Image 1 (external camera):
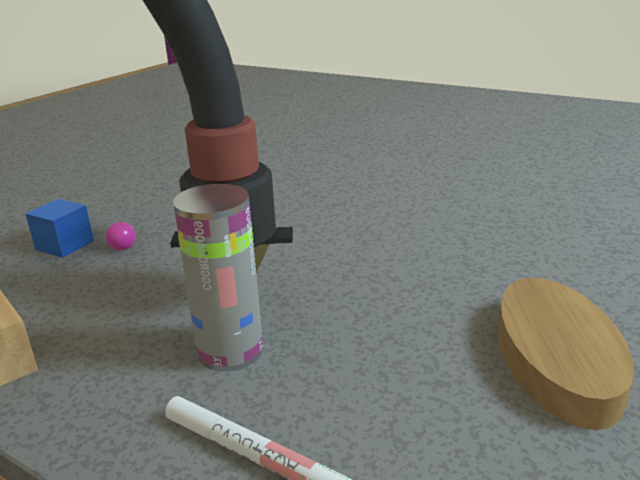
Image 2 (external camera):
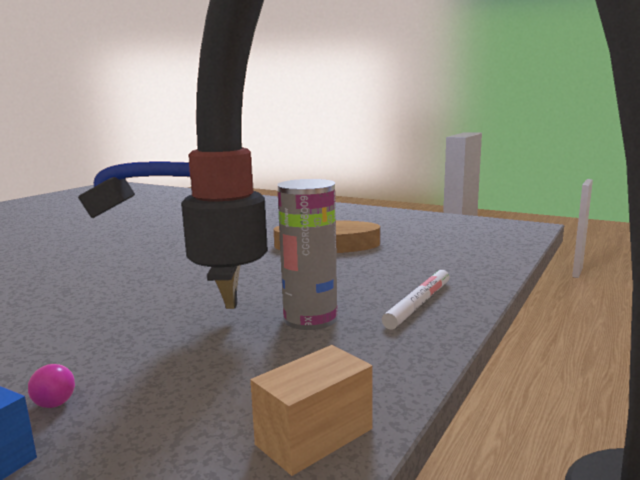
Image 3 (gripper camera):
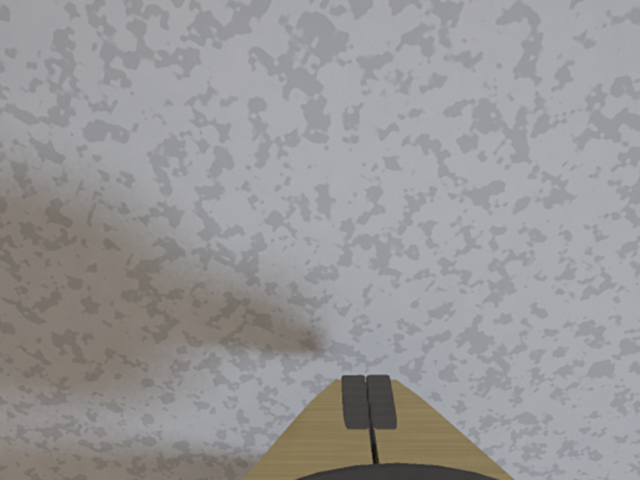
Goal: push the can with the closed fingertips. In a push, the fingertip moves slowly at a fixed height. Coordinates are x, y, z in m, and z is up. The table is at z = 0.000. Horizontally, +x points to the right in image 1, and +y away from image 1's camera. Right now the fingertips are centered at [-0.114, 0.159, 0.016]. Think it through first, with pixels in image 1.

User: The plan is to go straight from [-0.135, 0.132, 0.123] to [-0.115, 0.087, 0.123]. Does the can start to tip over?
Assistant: Center of mass: [221, 279]
Path: [194, 187] to [211, 209]
The push is 0.123 m up, and the edge of the base is 0.026 m past the center of mass.
Tipping takes table friction over about 0.2, and most tables have more.
Answer: Yes
